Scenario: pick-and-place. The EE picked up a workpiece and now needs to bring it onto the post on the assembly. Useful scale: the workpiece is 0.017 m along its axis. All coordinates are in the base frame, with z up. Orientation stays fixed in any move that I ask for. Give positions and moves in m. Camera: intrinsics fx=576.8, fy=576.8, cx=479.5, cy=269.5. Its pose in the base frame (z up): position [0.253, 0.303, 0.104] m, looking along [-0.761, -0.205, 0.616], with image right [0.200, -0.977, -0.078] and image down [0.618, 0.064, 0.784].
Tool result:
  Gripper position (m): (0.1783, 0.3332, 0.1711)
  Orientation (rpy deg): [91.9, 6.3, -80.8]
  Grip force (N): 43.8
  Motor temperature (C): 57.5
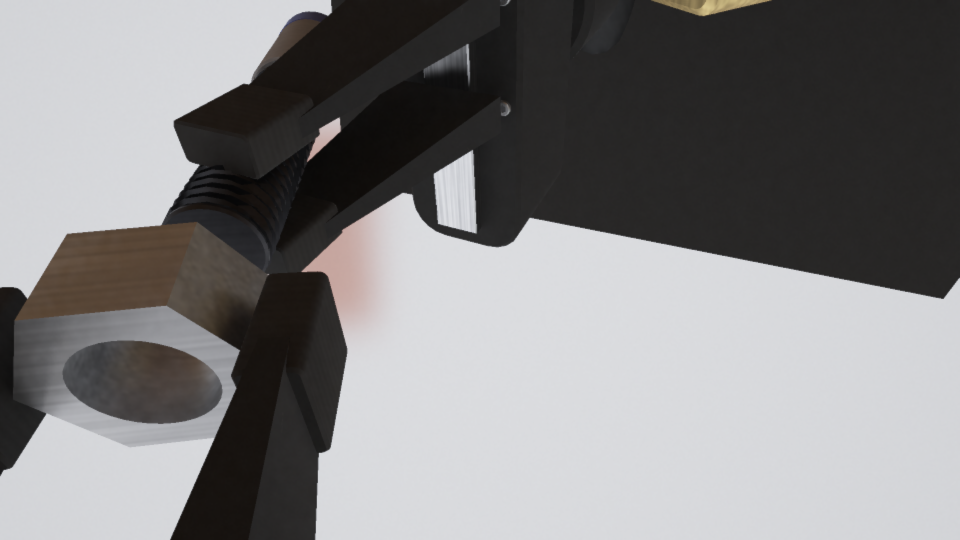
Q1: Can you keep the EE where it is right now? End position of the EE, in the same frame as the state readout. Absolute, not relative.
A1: (0.1783, 0.3332, 0.1711)
